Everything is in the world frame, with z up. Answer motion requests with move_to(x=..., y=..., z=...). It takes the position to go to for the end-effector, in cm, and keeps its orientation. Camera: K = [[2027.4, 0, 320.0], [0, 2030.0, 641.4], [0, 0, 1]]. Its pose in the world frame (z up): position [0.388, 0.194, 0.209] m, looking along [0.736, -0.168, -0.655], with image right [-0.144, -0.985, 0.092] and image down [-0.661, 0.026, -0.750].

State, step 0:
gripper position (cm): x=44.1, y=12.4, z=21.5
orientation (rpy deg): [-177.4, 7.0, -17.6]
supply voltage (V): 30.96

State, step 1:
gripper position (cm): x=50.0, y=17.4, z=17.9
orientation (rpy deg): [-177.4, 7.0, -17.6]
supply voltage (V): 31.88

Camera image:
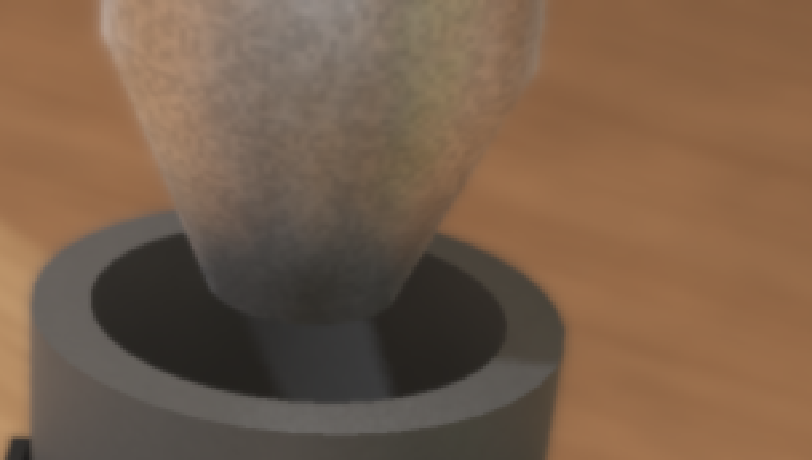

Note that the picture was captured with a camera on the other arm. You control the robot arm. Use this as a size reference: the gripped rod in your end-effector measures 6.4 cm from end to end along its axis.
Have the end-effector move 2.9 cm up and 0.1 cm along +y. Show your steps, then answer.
Now at x=50.0, y=17.4, z=17.9
Move by x=0.0, y=0.1, z=2.9
x: 50.0 + 0.0 = 50.0
y: 17.4 + 0.1 = 17.5
z: 17.9 + 2.9 = 20.8
Answer: move_to(x=50.0, y=17.5, z=20.8)
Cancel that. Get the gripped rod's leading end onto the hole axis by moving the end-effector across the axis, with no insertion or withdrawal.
move_to(x=50.0, y=17.4, z=17.9)
